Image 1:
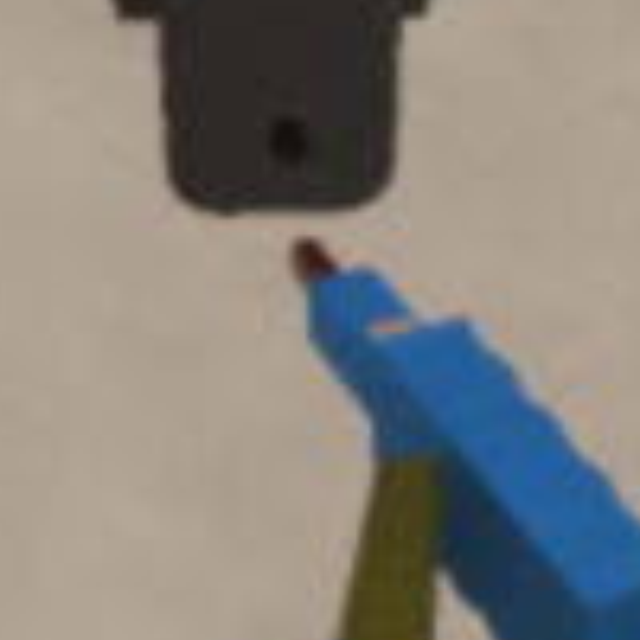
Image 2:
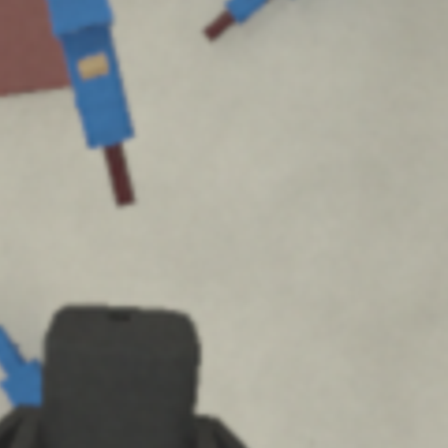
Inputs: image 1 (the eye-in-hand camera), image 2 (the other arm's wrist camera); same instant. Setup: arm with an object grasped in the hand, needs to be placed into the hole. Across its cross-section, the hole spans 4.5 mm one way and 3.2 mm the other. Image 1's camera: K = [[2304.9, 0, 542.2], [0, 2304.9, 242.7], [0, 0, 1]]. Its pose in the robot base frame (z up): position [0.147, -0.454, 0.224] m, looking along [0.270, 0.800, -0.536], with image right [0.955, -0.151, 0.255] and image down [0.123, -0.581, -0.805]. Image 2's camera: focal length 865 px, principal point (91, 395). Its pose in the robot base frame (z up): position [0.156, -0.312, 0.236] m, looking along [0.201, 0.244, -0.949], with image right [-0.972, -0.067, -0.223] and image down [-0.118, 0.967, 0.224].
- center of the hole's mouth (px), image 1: (289, 142)
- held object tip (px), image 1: (304, 258)
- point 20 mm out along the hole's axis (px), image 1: (310, 271)
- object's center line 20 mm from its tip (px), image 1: (411, 390)
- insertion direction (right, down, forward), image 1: [-0.17, -0.52, 0.84]
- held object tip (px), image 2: (126, 204)
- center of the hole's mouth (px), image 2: (119, 316)
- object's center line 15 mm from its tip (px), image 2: (97, 84)
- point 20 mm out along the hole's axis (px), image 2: (129, 159)
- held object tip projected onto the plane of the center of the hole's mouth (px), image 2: (119, 312)
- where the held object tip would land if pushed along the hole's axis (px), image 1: (290, 167)
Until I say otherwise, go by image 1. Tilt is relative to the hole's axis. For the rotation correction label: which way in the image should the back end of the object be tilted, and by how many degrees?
Left, 17°
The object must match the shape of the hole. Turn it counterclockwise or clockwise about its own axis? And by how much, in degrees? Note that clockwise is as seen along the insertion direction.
Unclear from this view: probably between 32 deg clockwise and 3 deg counterclockwise. I'd look again from closer, or from another side.
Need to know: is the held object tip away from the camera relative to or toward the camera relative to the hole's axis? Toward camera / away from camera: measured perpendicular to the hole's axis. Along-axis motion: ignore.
away
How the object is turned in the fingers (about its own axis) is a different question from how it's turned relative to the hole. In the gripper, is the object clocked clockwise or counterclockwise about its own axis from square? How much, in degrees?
Hard to tell from this view: probably between 19 deg clockwise and 17 deg counterclockwise. I'd look again from closer, or from another side.
